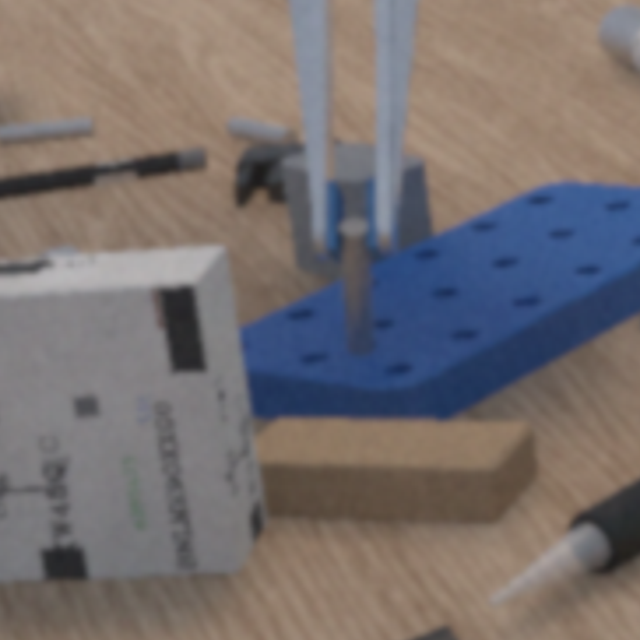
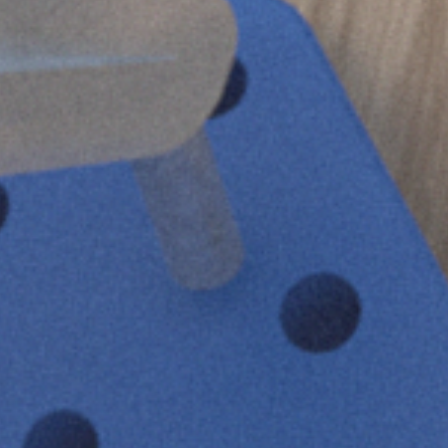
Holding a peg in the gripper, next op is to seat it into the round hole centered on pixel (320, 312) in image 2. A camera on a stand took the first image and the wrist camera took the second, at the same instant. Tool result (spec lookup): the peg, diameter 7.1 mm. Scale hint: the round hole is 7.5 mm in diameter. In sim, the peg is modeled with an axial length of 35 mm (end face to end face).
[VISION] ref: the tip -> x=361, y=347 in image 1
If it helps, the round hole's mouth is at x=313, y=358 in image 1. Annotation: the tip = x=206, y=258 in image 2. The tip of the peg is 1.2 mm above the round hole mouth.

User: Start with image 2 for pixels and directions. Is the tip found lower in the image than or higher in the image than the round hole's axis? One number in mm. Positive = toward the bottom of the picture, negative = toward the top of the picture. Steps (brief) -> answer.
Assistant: Tip at x=206, y=258, round hole at x=320, y=312
Gap along the axis ≈ 1.2 mm
Pushed straight in, it lands at x=210, y=263
Its miss has a component of 60.1 px toward the top of the picture
Scale that way ≈ 10.53 px/mm
Offset = 60.1 / 10.53 = 5.7 mm
=> -5.7
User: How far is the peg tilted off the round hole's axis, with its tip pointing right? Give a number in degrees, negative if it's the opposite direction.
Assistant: -4
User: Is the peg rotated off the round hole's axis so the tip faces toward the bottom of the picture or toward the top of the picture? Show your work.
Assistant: Tip at x=206, y=258
10 mm back along its center line: x=181, y=186
If it were straight, that would be at x=171, y=217
The difference has a component of 32.0 px toward the top of the picture
At about 10.68 px/mm, that's 32.0 / 10.68 = 3.0 mm
Its tail end leans asin(3.0 / 10) = 17° that way, so its tip points toward the bottom of the picture
=> Down
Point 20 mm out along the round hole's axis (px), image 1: x=302, y=280
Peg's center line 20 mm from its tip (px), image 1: x=357, y=279
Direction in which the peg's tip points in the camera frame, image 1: [0.05, 0.82, 0.57]
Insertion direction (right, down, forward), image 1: [0.13, 0.95, 0.29]
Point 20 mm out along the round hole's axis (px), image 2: x=258, y=229
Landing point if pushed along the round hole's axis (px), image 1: x=361, y=352
